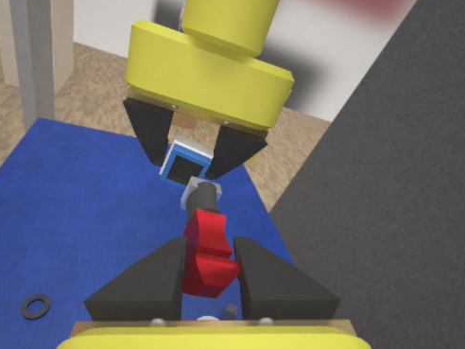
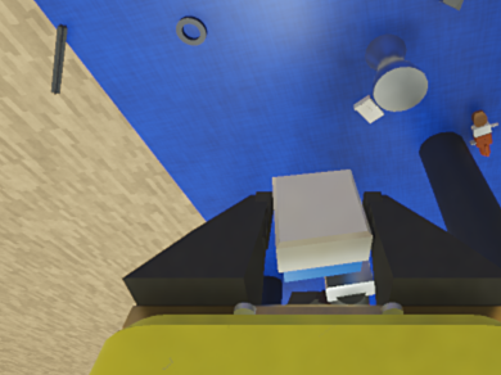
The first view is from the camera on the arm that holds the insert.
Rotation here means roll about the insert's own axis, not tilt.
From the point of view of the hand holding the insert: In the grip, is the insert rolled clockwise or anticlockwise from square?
clockwise
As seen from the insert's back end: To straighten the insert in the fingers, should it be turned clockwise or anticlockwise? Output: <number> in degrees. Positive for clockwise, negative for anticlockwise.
-24.2
